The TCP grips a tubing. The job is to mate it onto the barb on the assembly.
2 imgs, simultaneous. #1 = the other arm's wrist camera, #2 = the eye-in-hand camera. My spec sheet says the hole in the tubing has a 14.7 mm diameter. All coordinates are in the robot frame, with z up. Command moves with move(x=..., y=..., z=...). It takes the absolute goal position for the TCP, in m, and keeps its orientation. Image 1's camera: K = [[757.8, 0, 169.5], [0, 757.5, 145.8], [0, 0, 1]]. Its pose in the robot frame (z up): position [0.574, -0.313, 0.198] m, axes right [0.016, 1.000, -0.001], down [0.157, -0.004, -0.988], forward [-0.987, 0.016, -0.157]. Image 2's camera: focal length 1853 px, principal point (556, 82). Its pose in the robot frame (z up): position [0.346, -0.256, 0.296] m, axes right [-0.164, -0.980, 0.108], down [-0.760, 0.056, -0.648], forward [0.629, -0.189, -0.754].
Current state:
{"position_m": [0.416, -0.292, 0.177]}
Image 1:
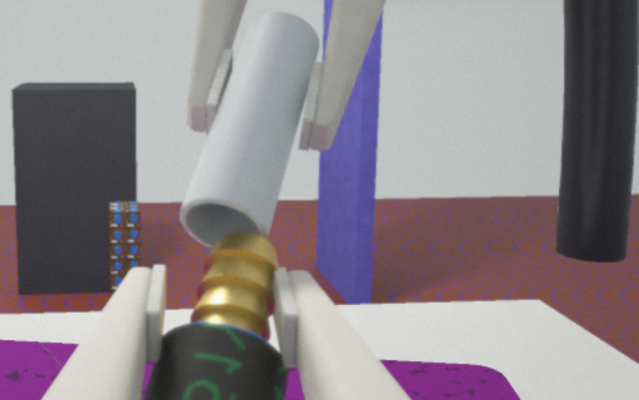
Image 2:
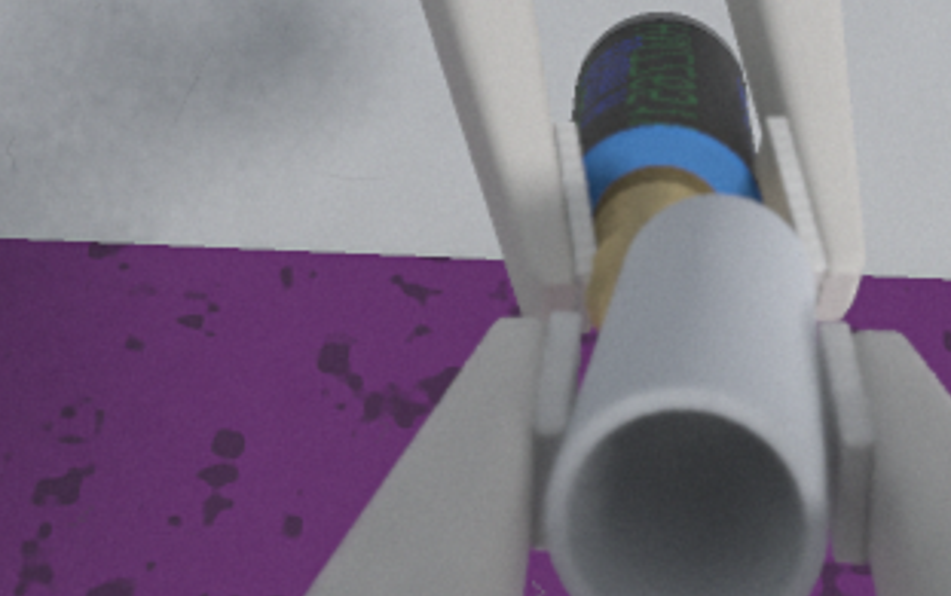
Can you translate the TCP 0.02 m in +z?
move(x=0.416, y=-0.292, z=0.197)
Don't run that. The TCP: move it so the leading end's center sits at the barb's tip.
move(x=0.416, y=-0.287, z=0.173)
